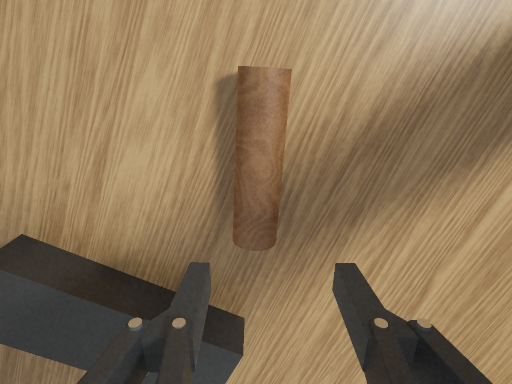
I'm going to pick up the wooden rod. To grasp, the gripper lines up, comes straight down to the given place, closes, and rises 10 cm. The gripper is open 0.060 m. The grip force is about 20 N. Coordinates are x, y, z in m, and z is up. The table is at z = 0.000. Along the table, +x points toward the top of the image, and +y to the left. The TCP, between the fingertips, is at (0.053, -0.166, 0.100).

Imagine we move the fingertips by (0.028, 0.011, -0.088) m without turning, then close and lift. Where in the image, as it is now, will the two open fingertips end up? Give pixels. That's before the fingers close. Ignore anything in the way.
(209, 169) and (291, 170)

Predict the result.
It's held firmly, and lifts cleanly.
